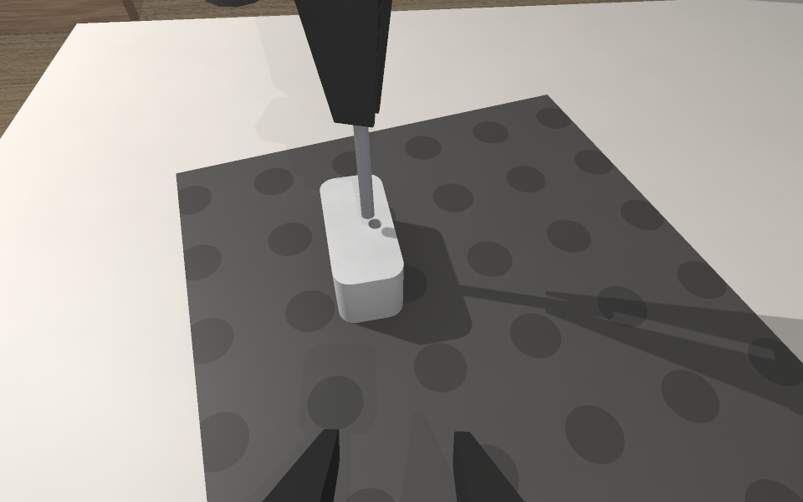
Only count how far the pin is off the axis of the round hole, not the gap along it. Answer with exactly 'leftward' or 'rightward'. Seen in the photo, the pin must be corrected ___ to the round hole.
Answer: rightward

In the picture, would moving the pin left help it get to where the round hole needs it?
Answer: No

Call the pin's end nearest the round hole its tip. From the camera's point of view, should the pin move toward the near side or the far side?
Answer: Toward the far side.

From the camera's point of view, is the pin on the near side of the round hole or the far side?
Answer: The near side.

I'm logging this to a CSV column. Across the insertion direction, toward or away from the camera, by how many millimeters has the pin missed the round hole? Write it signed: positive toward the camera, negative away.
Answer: 2.8

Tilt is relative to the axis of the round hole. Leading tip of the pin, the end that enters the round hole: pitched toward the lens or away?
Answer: Toward the lens

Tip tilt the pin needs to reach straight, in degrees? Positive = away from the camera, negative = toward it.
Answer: +7°

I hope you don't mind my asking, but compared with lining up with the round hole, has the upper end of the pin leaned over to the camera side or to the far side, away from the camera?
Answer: Far side
